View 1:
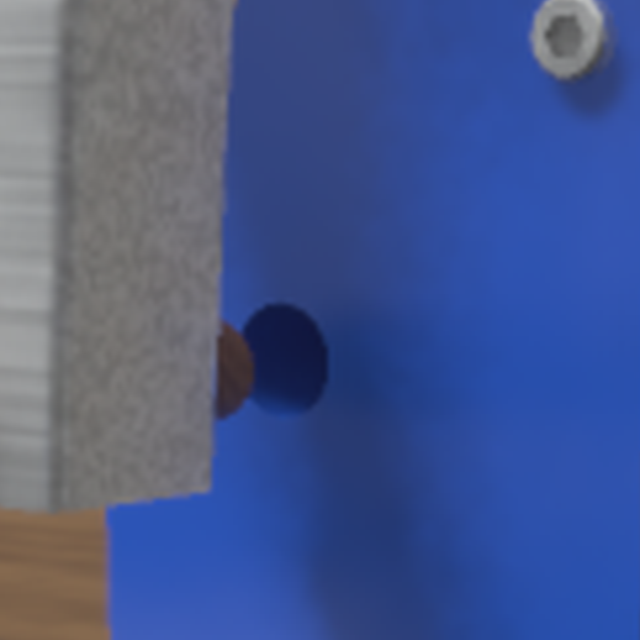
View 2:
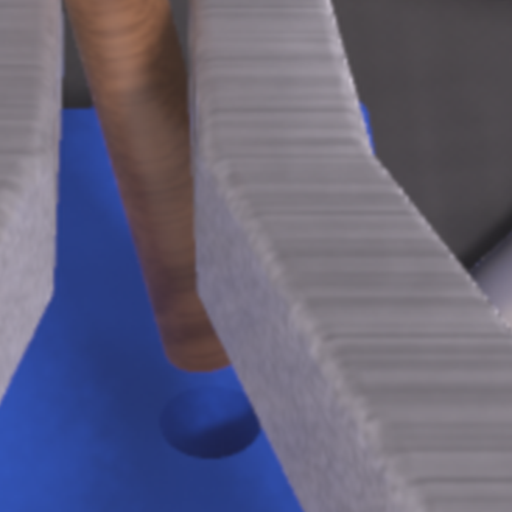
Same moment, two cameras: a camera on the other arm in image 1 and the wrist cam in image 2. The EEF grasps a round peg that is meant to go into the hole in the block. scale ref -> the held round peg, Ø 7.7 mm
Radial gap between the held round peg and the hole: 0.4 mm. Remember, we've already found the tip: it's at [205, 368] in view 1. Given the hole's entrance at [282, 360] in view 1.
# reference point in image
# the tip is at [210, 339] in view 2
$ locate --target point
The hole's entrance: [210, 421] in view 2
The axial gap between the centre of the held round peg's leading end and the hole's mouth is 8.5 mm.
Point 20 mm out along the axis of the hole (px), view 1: [97, 380]
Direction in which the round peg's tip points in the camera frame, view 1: [0.37, -0.20, 0.91]
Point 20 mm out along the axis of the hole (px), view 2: [203, 224]
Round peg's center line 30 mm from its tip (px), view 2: [125, 31]
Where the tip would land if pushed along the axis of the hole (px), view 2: [213, 421]
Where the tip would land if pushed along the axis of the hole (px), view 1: [280, 360]

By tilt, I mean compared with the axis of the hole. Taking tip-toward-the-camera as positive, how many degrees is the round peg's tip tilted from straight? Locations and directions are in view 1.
-11 degrees

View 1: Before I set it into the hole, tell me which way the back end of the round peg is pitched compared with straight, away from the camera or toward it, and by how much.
Toward the camera by 11°

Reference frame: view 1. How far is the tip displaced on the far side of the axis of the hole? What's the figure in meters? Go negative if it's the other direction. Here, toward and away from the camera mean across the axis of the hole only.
0.0002

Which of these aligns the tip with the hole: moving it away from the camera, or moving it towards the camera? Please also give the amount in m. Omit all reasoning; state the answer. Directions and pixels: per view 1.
Towards, 0.0002 m

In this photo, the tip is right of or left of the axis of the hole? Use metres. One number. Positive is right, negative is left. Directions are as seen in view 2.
0.0002
